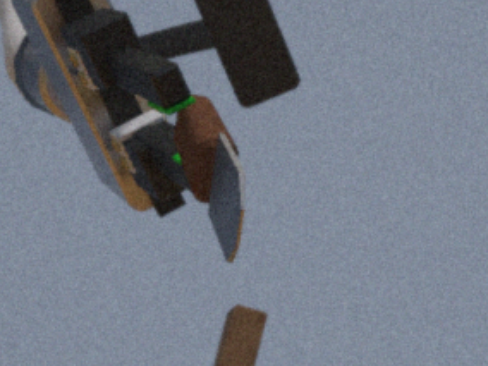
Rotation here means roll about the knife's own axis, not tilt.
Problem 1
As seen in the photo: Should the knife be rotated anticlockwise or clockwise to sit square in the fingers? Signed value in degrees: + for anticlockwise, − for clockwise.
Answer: 31
